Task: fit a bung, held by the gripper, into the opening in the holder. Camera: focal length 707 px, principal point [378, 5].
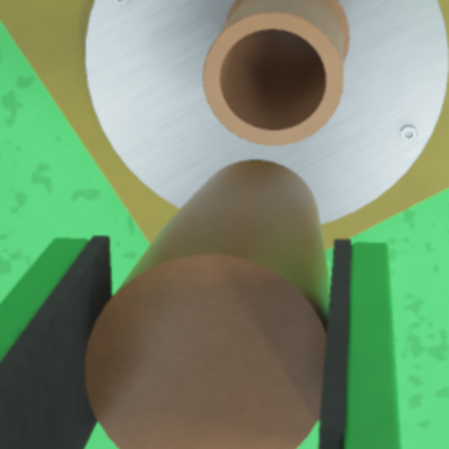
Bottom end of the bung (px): [255, 221]
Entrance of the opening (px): [273, 80]
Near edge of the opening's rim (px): [287, 30]
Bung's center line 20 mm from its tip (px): [239, 273]
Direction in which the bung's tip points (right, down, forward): [-0.05, -0.11, 0.99]
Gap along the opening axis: 6.11 cm
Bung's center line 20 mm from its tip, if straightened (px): [240, 284]
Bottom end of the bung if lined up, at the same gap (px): [241, 182]
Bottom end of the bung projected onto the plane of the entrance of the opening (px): [283, 108]
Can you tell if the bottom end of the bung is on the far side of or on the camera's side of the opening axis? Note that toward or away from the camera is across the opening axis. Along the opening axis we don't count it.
Far side
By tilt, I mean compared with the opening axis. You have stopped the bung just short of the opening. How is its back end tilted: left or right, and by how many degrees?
Left, 2°
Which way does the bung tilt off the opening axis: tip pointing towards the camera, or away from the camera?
Away
